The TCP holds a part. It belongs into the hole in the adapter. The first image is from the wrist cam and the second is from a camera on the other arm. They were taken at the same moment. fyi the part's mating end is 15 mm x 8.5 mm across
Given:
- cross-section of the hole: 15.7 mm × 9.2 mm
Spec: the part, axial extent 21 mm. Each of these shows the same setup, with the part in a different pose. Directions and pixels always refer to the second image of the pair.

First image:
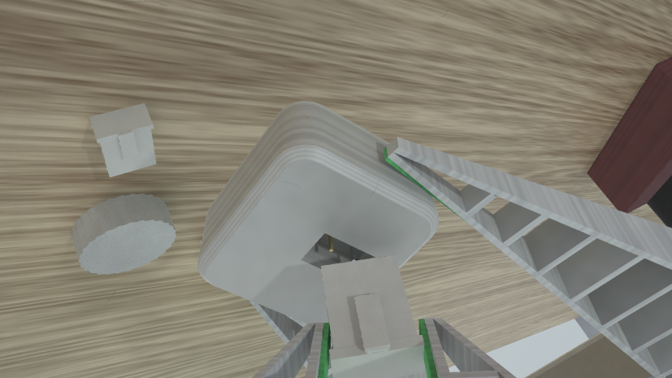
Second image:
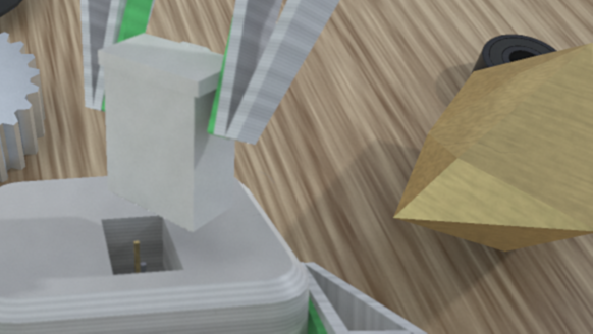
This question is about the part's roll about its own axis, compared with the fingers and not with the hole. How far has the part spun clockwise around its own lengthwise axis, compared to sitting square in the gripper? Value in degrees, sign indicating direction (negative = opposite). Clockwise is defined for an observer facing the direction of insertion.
0

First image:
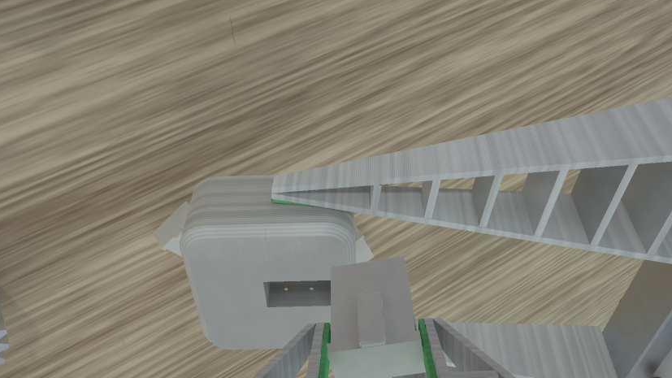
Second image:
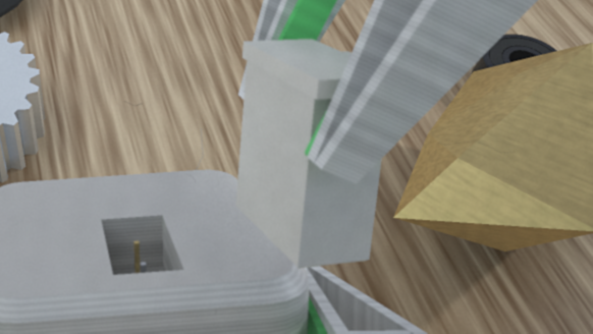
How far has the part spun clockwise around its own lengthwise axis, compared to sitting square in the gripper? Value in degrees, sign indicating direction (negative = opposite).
-7
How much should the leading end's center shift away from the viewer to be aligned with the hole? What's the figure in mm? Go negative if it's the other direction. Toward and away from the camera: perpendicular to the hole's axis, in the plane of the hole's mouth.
+12

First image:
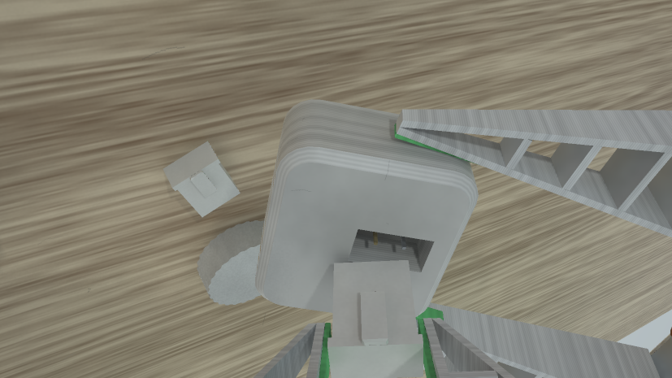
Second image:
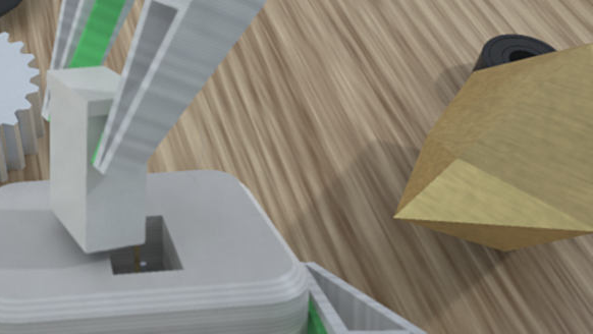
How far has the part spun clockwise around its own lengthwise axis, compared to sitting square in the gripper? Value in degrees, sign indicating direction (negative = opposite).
0
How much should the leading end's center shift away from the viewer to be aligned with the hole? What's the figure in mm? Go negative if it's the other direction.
-2

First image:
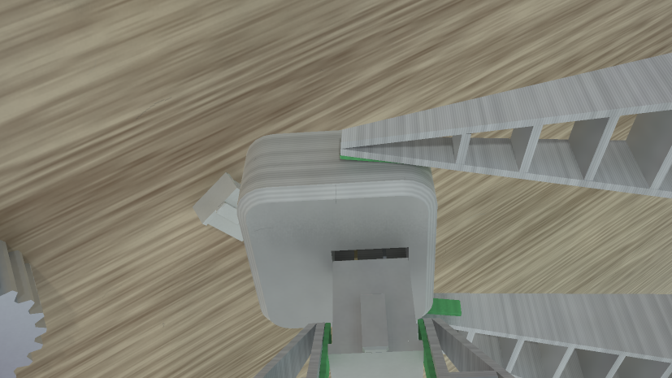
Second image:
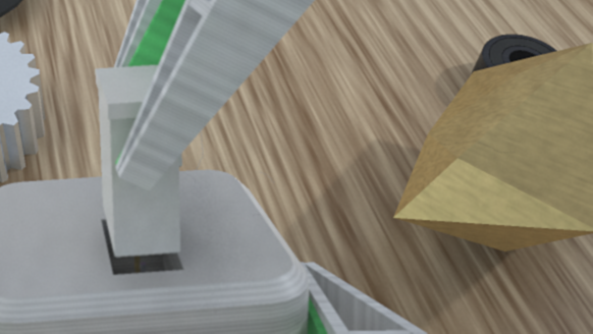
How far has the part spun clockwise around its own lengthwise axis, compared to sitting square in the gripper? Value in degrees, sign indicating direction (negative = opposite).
0
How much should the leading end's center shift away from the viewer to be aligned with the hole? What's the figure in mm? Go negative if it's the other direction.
0

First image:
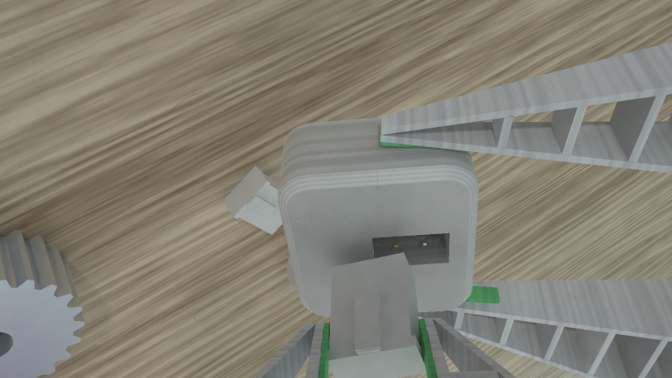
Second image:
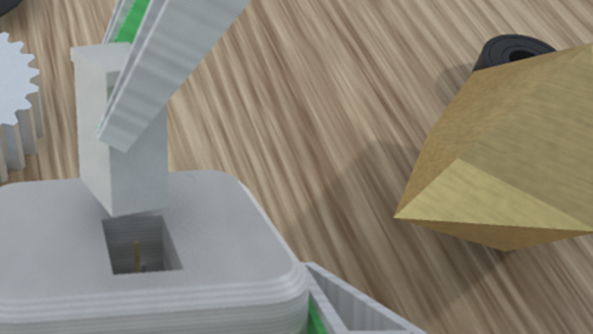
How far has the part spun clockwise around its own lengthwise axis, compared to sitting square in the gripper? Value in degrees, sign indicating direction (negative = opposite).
-15
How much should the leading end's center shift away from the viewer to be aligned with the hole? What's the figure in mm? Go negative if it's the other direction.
-8

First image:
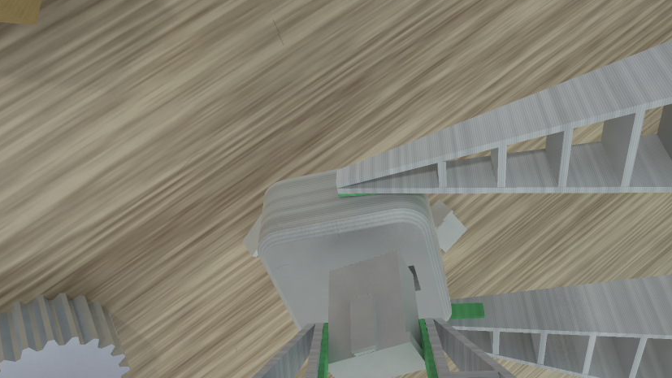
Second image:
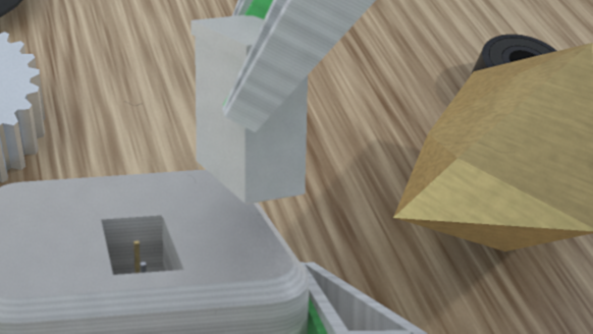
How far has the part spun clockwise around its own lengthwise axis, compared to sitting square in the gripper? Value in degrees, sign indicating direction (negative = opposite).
-22
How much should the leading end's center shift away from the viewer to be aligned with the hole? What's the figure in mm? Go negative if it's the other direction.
-3
